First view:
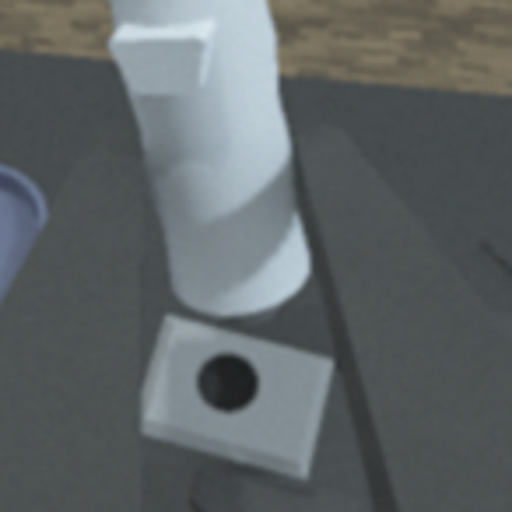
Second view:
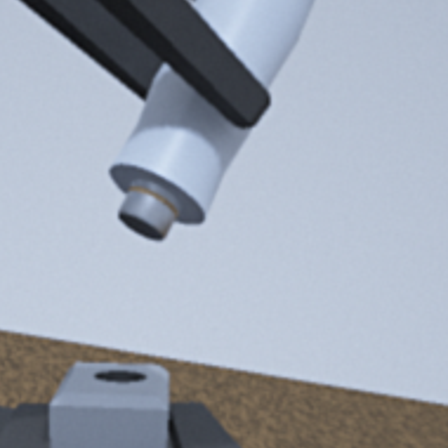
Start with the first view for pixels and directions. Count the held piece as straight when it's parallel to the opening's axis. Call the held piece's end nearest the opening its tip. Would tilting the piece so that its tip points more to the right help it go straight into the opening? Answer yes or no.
no
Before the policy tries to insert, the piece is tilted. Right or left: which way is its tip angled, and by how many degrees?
Right, 16.6 degrees
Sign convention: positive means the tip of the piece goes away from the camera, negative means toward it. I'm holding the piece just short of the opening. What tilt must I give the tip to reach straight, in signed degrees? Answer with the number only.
27.8
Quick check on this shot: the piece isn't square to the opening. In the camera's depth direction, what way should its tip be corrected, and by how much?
Away from the camera, 27.8°
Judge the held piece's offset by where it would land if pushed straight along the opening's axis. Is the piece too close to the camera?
No.
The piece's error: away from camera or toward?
Away from the camera.
